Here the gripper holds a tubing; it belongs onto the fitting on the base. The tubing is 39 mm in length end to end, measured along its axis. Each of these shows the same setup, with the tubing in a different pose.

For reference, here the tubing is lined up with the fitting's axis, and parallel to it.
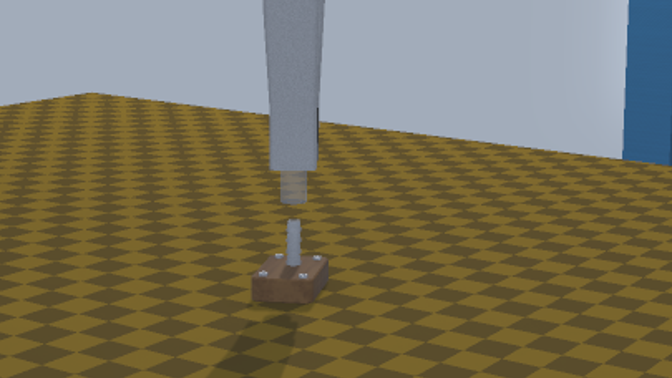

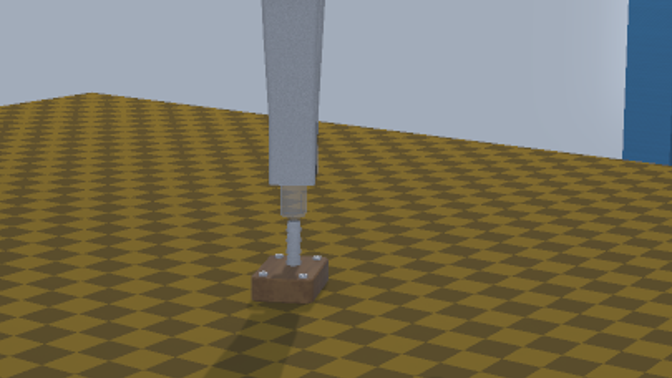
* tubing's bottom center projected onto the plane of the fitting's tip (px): [292, 218]
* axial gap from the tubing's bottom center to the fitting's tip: 1.9 mm

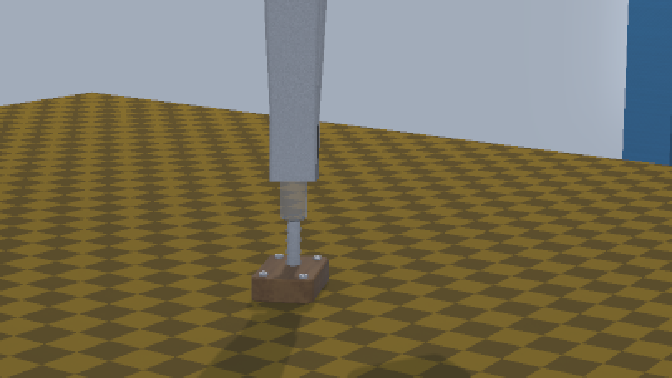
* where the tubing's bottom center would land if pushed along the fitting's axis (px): [293, 220]
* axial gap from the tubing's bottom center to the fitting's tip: 1.6 mm

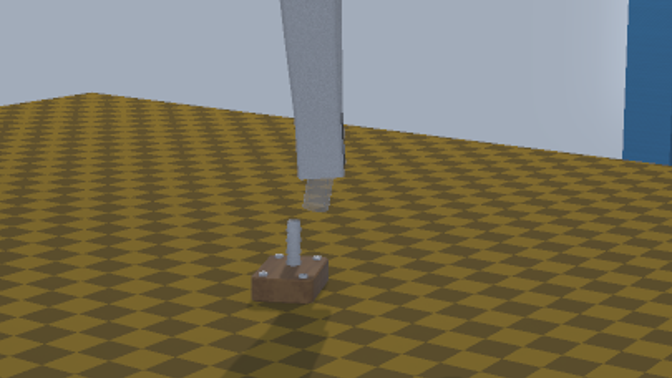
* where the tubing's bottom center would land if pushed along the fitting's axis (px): [315, 222]
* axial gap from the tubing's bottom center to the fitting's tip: 7.0 mm

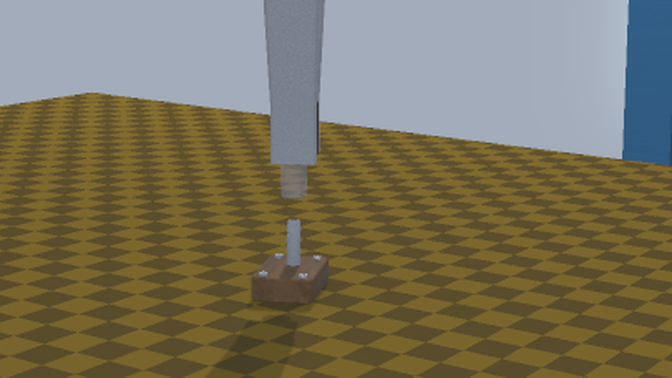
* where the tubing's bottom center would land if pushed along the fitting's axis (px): [293, 220]
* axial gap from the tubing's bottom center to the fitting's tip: 12.0 mm

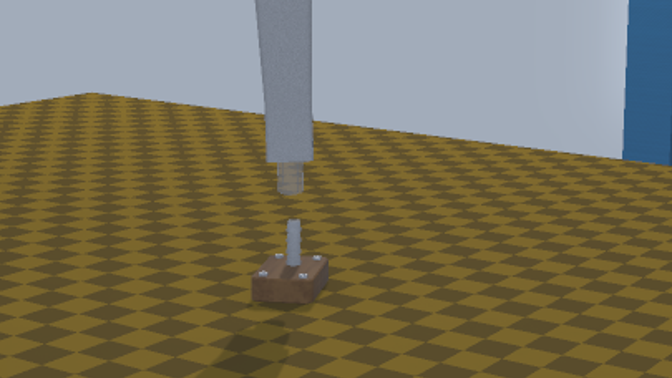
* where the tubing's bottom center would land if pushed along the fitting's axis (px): [290, 220]
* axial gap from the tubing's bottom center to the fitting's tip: 15.4 mm

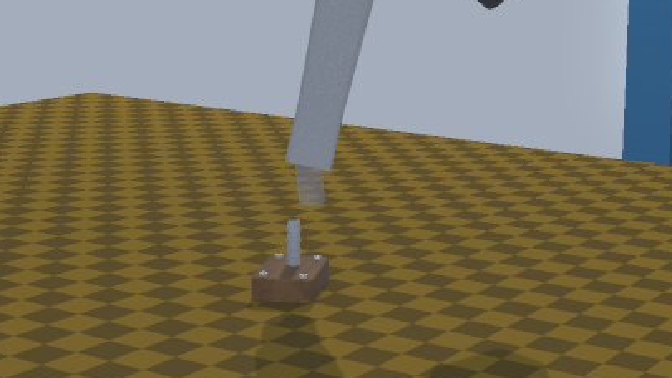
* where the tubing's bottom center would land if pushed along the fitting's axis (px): [312, 220]
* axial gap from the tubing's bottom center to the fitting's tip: 9.9 mm
